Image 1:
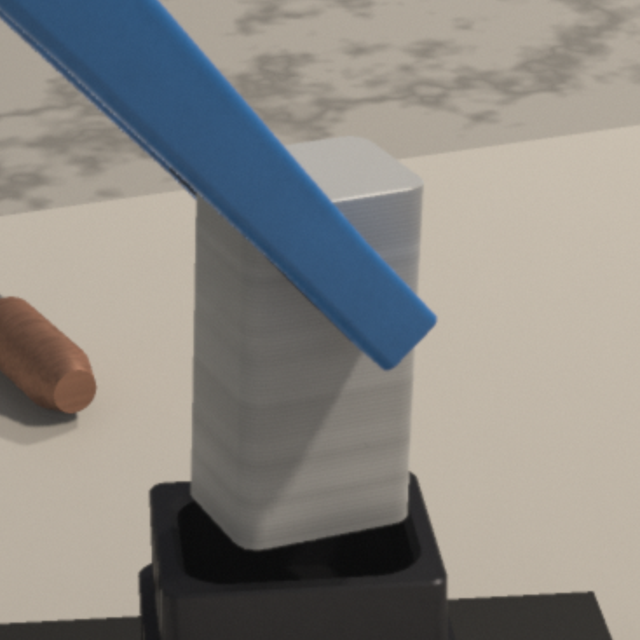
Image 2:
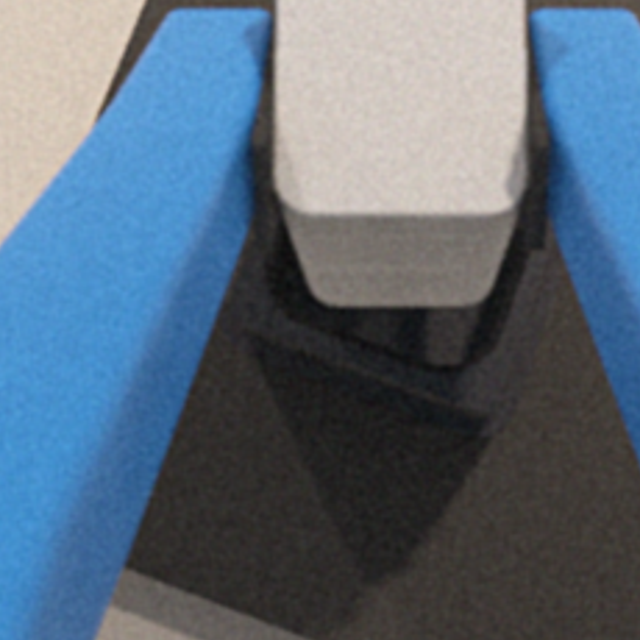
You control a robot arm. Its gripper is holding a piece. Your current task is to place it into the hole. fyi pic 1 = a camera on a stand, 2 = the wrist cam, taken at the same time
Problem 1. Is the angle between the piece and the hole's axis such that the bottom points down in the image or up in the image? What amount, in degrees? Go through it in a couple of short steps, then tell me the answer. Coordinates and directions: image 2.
Bottom at (400, 188)
30 mm back along its center line: (400, 115)
If it were straight, that would be at (393, 131)
The difference has a component of 16.1 px up in the image
At about 11.26 px/mm, that's 16.1 / 11.26 = 1.4 mm
Its upper end leans asin(1.4 / 30) = 3° that way, so its bottom points down in the image
So: Down, 3 deg
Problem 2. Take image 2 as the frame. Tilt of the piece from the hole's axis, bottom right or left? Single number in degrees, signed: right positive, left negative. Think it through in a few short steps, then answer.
Bottom at (400, 188)
30 mm back along its center line: (400, 115)
If it were straight, that would be at (393, 131)
The difference has a component of 6.7 px right
At about 11.49 px/mm, that's 6.7 / 11.49 = 0.6 mm
Its upper end leans asin(0.6 / 30) = 1° that way, so its bottom points left
So: -1
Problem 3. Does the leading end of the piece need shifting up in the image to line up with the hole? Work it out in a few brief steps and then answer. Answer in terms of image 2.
Bottom at (400, 188), hole at (414, 206)
Gap along the axis ≈ 2.8 mm
Pushed straight in, it lands at (401, 192)
Its miss has a component of 13.8 px up in the image
Scale that way ≈ 9.29 px/mm
Offset = 13.8 / 9.29 = 1.5 mm
So: No
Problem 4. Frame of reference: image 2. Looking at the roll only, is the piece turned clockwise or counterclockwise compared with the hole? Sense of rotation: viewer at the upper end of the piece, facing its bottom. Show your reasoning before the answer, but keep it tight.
Across its bottom, its midline runs from (309, 188) to (491, 188)
Matched to the hole, that would run from (315, 158) to (486, 219)
So it's rolled about 20° counterclockwise
So: Counterclockwise
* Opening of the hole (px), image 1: (292, 529)
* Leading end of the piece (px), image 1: (297, 504)
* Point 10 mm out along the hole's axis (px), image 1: (291, 462)
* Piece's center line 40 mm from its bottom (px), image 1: (307, 226)
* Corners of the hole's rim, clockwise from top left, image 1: (174, 492), (393, 480), (419, 569), (186, 582)
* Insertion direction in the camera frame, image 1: [0.07, 0.92, 0.38]
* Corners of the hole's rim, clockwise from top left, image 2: (356, 42), (567, 115), (476, 379), (258, 299)
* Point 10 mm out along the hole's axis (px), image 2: (413, 191)
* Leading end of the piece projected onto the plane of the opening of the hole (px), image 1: (298, 522)
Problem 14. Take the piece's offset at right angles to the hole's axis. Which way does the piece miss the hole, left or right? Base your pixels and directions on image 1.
right
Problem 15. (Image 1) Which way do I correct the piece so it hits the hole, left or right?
left
